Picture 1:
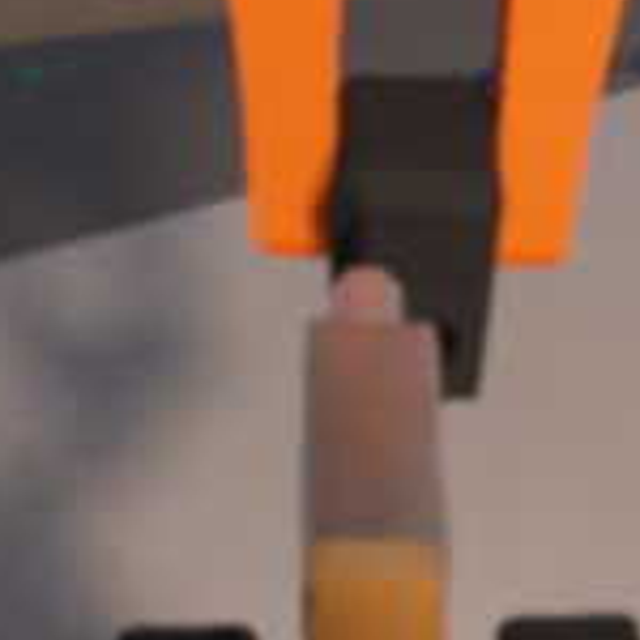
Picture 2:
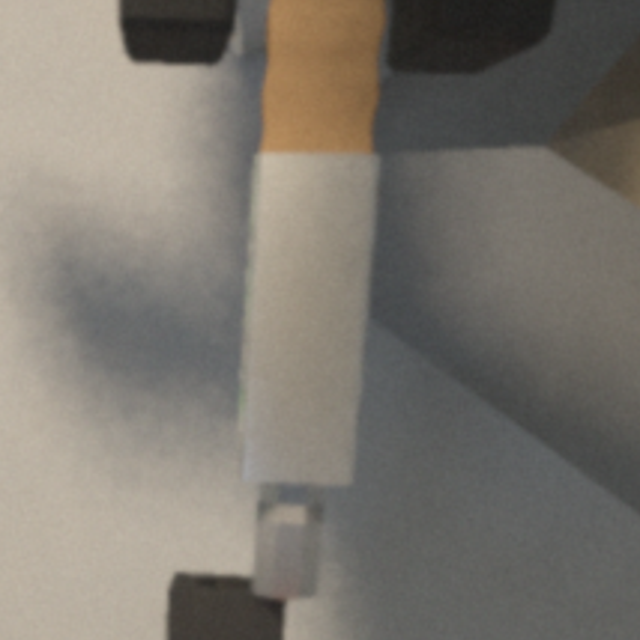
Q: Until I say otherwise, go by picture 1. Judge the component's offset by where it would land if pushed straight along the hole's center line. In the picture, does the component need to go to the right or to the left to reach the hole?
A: It needs to go to the right.
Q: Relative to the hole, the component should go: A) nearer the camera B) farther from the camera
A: B
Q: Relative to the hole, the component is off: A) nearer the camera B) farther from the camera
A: A
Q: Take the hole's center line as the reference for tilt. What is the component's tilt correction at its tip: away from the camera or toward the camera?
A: The tip needs 2° toward the camera.
